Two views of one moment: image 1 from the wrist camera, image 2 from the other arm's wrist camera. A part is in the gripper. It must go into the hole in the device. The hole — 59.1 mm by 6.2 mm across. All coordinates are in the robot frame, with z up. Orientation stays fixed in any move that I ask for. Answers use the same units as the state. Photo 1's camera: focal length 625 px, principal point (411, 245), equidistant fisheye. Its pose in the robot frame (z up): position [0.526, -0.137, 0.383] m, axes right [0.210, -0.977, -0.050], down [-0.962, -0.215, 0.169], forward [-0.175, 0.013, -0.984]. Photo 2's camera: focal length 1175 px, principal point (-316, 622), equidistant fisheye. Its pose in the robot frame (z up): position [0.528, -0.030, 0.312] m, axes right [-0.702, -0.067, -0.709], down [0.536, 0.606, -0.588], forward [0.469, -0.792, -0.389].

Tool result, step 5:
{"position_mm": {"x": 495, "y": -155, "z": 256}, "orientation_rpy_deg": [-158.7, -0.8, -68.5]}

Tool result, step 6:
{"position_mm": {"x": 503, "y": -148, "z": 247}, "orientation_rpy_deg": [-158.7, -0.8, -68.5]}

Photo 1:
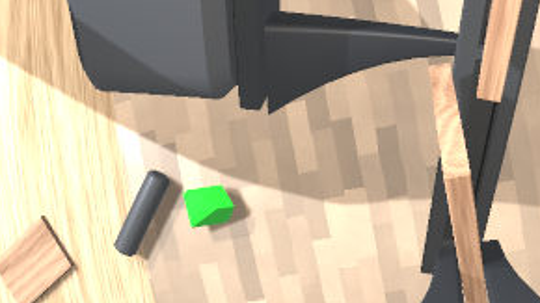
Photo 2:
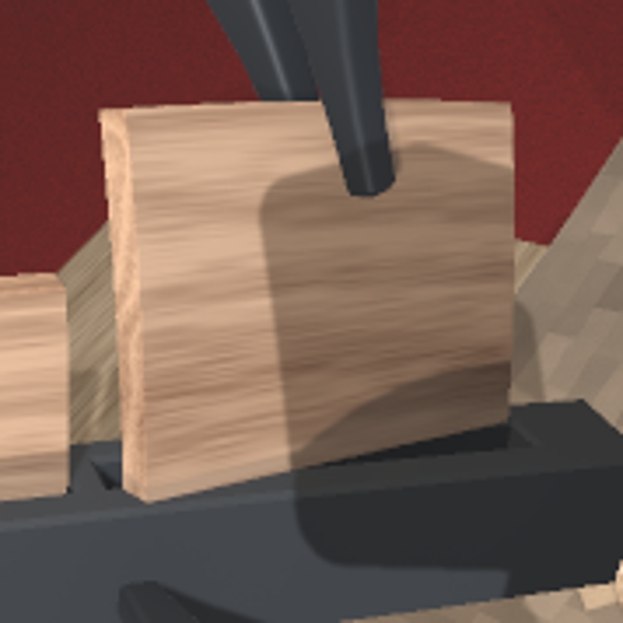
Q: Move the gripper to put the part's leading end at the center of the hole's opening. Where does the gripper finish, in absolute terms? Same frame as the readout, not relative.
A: {"x": 503, "y": -152, "z": 245}
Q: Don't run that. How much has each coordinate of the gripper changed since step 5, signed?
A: {"x": 8, "y": 7, "z": -9}
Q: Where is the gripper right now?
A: {"x": 503, "y": -148, "z": 247}
